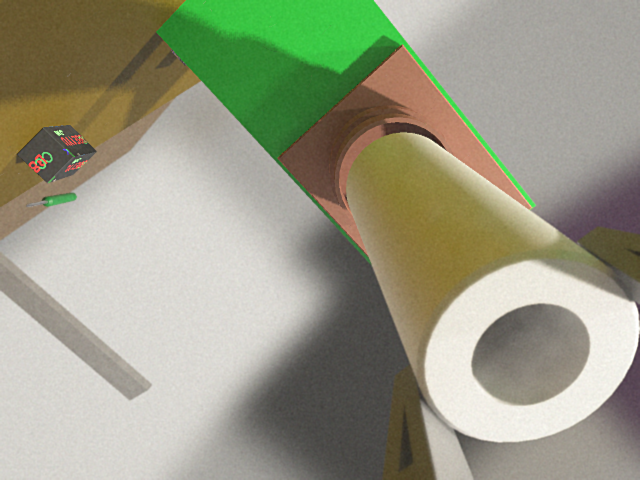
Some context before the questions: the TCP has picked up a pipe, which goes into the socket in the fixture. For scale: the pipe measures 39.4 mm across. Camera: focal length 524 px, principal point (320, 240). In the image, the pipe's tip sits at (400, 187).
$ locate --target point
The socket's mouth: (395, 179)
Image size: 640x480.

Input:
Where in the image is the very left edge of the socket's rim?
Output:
(339, 179)
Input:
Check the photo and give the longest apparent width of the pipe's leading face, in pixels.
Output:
111 px
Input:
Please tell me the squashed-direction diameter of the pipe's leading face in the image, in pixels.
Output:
102 px
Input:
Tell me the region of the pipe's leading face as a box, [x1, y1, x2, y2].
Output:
[346, 132, 453, 237]
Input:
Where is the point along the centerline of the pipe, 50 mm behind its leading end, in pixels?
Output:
(438, 237)
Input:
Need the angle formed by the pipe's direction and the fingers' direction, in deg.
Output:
5°
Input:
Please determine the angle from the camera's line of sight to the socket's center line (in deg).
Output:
14°
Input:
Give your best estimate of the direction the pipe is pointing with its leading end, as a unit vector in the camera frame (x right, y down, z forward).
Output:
[-0.07, -0.37, 0.93]
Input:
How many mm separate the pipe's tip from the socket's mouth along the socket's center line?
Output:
Can't tell exactly when looking along the axis: probably 1 to 23 mm. A look from the side would settle it.
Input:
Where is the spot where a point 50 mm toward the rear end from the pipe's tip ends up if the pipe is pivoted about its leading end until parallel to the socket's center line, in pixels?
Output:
(424, 228)
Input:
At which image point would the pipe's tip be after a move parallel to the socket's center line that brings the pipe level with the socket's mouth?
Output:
(396, 180)
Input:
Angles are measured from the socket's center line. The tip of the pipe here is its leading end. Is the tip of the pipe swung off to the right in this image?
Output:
No.
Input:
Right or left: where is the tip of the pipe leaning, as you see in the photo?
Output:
left
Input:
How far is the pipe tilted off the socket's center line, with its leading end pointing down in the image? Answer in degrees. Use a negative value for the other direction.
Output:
-3
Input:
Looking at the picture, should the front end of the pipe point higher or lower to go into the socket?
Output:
lower
